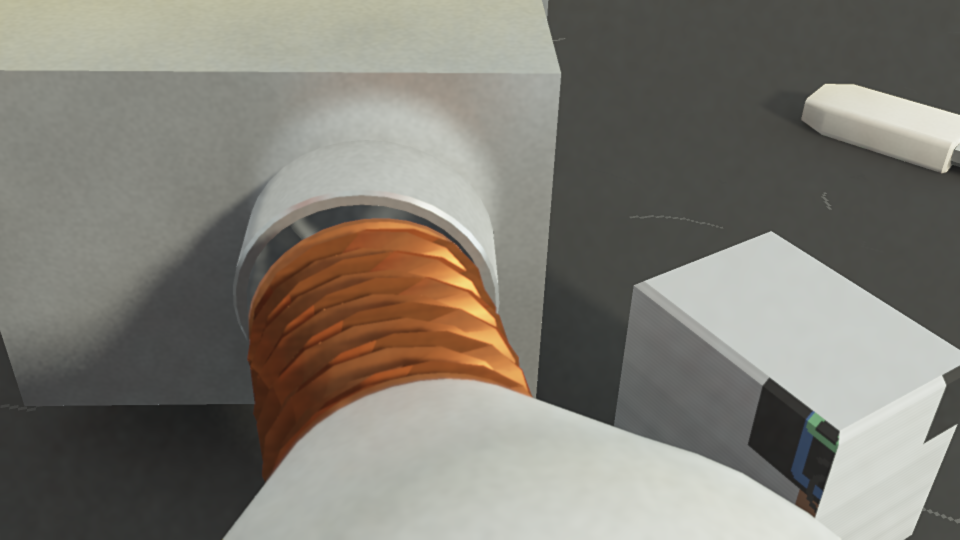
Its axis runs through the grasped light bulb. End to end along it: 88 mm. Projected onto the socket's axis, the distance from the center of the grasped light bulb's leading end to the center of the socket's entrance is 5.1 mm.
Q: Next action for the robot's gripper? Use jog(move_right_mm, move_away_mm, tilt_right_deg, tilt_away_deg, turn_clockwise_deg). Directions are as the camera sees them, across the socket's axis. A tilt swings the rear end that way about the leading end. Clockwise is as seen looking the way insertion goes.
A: jog(0.0, 2.9, -13, 1, 0)
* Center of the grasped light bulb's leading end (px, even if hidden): x=366, y=314
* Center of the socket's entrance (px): x=367, y=306
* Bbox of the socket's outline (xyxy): [246, 205, 484, 394]
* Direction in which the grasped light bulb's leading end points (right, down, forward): [-0.26, -0.57, 0.78]
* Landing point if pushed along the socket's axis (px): x=368, y=285
